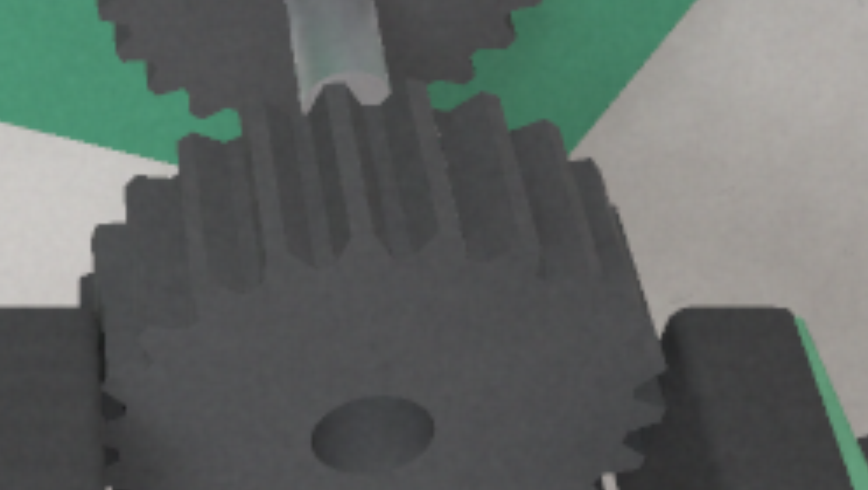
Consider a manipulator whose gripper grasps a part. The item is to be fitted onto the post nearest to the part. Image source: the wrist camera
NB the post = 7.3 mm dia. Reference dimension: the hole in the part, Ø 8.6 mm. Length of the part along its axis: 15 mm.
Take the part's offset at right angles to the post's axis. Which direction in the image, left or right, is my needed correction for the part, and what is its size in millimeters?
Right, 2 mm

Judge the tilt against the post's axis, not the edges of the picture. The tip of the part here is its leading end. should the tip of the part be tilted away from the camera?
no

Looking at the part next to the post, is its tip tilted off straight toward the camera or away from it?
Its tip is tilted off away from the camera.

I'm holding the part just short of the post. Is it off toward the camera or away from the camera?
It's off toward the camera.

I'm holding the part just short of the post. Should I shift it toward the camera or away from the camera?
I should shift it away from the camera.

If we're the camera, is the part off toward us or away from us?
toward us
